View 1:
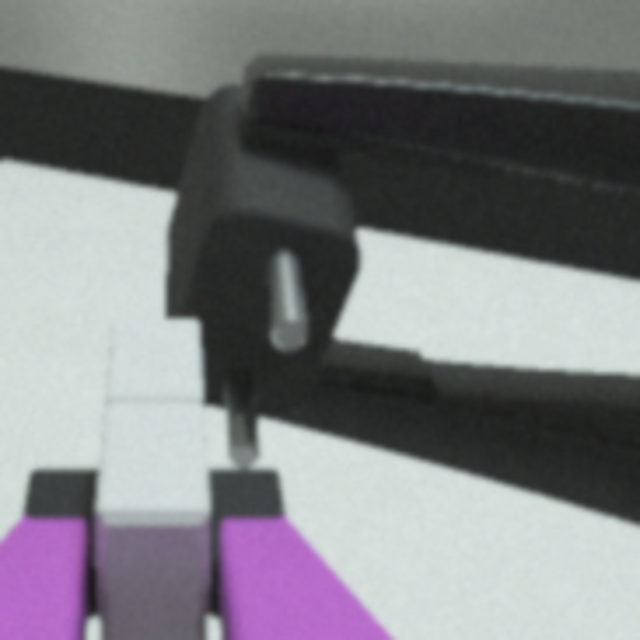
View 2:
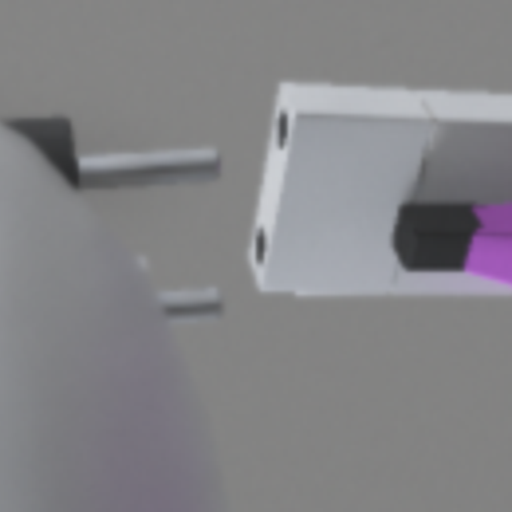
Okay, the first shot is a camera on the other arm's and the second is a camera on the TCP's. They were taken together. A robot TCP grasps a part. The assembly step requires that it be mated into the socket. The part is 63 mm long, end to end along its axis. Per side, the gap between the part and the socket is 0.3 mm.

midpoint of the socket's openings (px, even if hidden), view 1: [155, 431]
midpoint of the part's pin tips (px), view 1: [266, 399]
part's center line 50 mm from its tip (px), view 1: [250, 218]
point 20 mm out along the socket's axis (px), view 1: [155, 359]
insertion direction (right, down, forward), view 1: [0.00, 0.53, -0.85]
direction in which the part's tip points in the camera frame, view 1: [-0.01, 0.63, -0.78]
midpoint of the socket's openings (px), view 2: [271, 189]
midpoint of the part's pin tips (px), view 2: [219, 235]
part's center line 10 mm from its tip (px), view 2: [143, 240]
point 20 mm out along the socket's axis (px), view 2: [131, 182]
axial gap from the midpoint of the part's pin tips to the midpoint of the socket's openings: 10 mm
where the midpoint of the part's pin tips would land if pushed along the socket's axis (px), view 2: [291, 237]
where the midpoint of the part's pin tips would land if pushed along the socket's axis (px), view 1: [271, 435]
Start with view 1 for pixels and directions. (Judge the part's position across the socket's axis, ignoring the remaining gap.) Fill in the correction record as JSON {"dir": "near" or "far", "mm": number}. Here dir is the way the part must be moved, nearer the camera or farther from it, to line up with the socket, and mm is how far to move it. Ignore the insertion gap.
{"dir": "near", "mm": 2}
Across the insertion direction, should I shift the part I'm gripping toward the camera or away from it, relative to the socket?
I should shift it toward the camera.
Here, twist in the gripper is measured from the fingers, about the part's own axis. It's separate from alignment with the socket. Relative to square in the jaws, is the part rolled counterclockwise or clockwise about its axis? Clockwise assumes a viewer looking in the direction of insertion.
counterclockwise
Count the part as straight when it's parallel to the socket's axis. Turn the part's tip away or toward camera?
toward
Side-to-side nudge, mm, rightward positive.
-14 mm
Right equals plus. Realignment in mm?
-14 mm
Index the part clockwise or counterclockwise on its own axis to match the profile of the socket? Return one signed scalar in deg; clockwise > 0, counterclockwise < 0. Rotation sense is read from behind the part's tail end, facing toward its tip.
15
